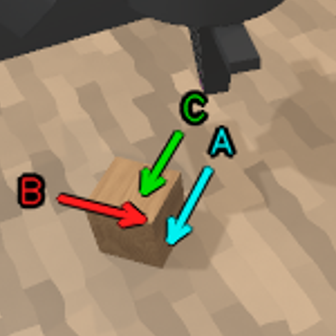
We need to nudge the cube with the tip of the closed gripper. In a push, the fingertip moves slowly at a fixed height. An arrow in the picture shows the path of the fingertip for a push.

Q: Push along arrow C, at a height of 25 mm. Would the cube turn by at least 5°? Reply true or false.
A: false
